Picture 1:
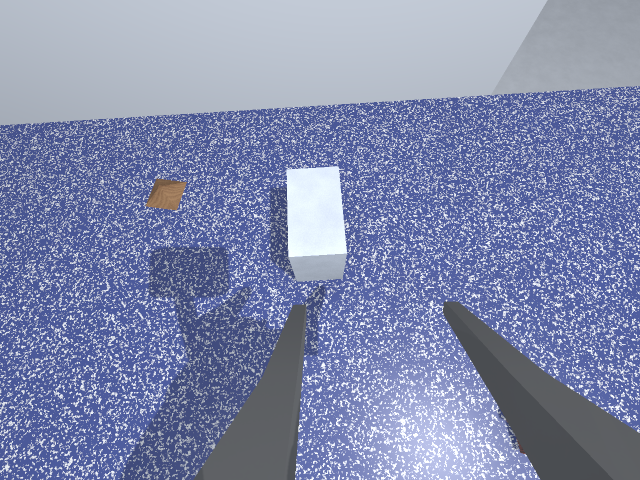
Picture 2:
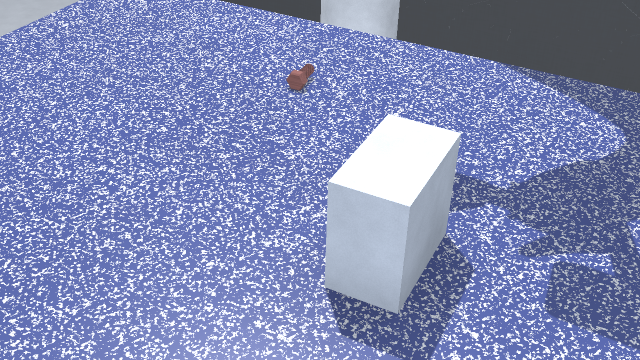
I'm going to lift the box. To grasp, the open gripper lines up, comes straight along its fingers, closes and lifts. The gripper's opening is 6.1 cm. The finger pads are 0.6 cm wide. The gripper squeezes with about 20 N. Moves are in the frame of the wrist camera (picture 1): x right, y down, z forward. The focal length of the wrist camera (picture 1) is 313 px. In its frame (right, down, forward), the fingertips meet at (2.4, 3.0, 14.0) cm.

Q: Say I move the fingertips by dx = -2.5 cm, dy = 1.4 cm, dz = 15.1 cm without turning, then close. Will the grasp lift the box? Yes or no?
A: No

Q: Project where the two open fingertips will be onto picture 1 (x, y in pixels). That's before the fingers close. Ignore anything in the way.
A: (286, 288) and (352, 287)

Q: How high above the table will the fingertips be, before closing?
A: 2.6 cm

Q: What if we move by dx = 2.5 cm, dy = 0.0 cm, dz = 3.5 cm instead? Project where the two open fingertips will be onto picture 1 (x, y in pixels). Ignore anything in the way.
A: (353, 295) and (462, 293)

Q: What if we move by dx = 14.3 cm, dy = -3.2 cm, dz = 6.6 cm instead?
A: (528, 239) and (622, 237)

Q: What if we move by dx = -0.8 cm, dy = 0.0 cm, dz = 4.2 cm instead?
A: (296, 293) and (401, 291)

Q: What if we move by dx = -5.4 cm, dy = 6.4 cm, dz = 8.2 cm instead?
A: (235, 373) and (321, 372)

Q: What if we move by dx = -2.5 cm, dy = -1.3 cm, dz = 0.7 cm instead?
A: (254, 278) and (384, 275)

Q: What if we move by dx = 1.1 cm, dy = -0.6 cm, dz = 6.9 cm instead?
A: (327, 278) and (418, 276)

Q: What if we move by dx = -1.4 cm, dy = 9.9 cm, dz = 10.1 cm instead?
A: (294, 409) and (373, 408)

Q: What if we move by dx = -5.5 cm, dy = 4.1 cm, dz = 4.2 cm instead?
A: (215, 363) and (320, 361)
